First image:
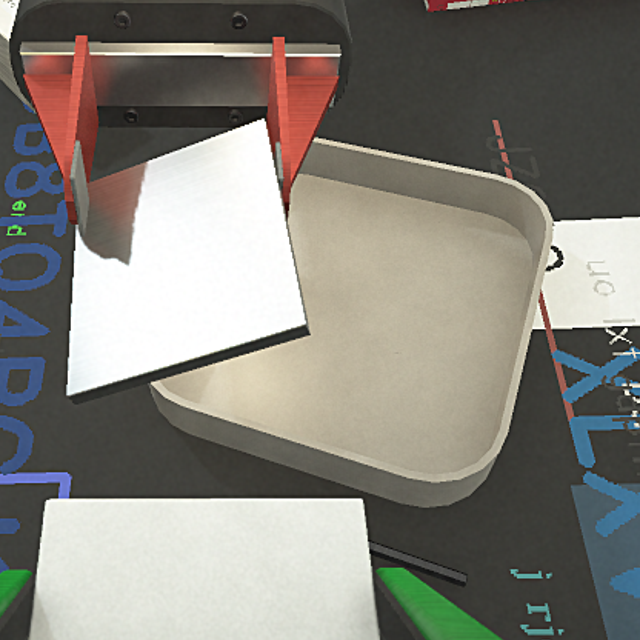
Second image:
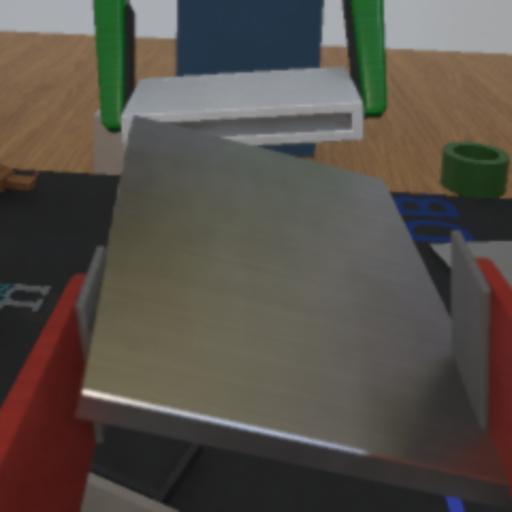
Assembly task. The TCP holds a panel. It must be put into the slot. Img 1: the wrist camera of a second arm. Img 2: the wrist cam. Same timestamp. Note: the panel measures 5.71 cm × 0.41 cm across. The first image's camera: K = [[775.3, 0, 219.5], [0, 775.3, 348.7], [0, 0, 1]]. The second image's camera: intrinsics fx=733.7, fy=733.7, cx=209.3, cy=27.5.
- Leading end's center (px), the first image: (185, 366)
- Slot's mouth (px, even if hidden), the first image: (204, 508)
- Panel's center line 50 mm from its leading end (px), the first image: (175, 219)
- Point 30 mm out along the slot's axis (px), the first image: (204, 383)
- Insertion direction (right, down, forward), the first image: [0.01, 0.83, -0.56]
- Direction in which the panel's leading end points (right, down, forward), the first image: [0.08, 0.77, -0.64]
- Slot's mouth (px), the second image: (241, 128)
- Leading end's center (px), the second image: (257, 155)
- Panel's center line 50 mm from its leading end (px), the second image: (284, 308)
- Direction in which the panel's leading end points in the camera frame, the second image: [-0.02, -0.31, 0.95]
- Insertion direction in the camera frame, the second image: [0.05, -0.22, 0.97]
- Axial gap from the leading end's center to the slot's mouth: 31.4 mm
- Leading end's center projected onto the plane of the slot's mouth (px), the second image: (256, 108)
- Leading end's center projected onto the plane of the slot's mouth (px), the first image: (183, 498)
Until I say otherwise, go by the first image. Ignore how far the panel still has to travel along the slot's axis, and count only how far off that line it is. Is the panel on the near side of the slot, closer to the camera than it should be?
Yes
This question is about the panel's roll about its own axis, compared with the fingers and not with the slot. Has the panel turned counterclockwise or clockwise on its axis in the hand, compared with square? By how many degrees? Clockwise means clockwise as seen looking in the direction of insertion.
Clockwise, 21.3°
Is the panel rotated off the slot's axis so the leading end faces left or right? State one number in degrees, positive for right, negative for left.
+3.7
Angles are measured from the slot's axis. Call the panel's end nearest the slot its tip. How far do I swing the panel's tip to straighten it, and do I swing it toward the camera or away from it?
5.8°, away from the camera
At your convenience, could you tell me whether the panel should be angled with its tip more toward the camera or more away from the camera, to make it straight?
Away
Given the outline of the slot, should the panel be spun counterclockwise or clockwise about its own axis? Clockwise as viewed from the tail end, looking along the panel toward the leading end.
Counterclockwise
